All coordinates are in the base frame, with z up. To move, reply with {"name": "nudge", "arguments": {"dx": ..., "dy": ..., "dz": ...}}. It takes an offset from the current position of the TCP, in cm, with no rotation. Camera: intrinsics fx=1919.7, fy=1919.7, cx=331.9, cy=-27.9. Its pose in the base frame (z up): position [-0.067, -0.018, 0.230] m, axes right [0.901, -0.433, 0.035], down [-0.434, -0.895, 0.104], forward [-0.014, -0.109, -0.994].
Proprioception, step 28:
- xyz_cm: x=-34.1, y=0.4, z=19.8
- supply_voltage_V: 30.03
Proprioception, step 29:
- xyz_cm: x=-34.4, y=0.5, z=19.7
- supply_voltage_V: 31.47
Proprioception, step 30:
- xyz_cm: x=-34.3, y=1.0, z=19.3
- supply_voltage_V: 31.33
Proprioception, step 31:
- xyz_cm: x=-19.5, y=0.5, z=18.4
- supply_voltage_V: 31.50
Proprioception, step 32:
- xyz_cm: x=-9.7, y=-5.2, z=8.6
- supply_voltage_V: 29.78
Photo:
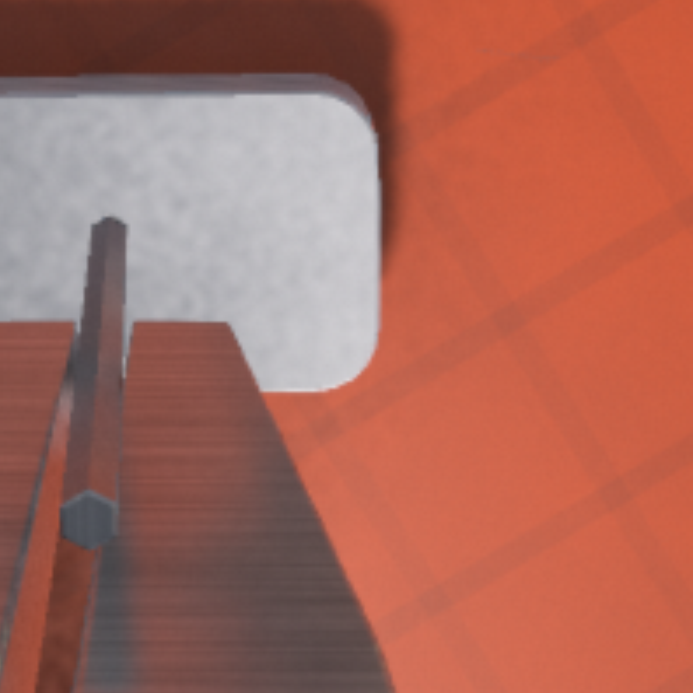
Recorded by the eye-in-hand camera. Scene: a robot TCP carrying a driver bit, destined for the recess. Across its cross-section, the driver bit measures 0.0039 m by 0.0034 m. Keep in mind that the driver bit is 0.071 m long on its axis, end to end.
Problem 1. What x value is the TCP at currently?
-9.7

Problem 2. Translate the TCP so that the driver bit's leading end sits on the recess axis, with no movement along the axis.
{"name": "nudge", "arguments": {"dx": -0.6, "dy": -0.6, "dz": 0.0}}

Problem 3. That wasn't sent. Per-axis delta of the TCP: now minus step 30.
x=24.6, y=-6.2, z=-10.7

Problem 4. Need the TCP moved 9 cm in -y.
{"name": "nudge", "arguments": {"dx": 0.0, "dy": -9.0, "dz": 0.0}}
